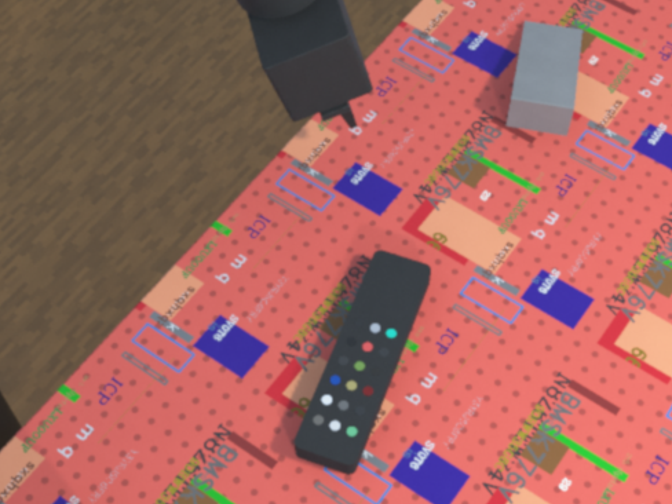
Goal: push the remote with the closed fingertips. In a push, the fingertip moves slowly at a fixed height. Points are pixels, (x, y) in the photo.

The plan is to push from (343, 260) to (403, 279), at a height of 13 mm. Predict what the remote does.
It slides, and turns clockwise by about 15° (seen from above).
